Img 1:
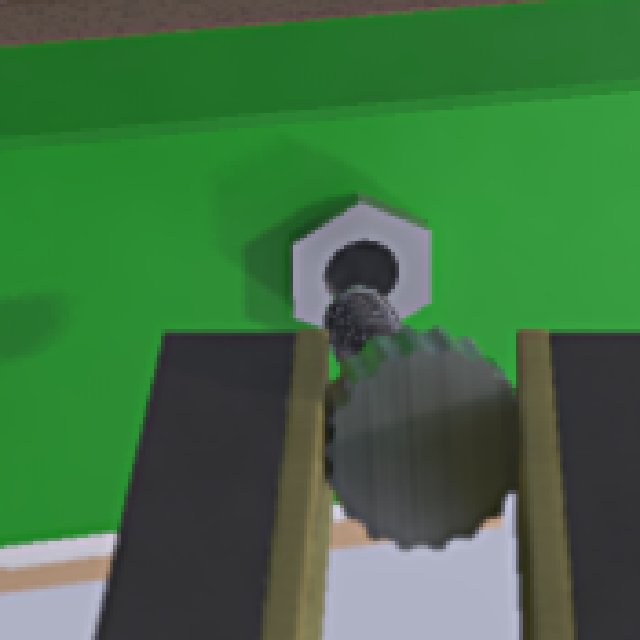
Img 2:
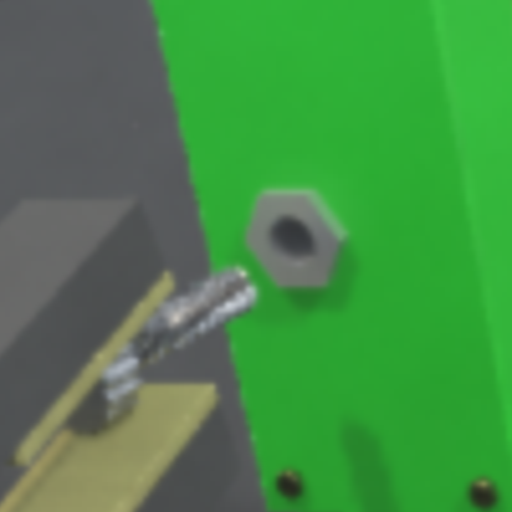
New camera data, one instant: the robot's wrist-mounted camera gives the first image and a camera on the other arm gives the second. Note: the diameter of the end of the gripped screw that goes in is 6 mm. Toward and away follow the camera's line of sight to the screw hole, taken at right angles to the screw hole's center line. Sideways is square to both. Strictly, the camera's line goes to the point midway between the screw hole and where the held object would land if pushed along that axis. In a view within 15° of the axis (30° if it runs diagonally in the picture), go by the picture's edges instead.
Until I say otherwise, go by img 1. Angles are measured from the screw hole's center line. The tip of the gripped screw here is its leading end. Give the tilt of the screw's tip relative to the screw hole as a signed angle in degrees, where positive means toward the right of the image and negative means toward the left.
-4°
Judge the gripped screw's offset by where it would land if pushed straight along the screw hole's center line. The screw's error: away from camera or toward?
Toward the camera.
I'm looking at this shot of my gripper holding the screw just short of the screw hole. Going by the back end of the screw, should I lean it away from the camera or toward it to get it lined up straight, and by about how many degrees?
Away from the camera, 13°
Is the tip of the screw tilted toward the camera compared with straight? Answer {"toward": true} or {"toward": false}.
{"toward": false}
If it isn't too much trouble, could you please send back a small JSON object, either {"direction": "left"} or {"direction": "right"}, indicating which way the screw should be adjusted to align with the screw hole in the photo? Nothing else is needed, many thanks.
{"direction": "right"}
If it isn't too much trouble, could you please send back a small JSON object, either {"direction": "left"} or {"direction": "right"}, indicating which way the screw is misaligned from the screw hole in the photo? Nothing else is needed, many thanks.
{"direction": "left"}
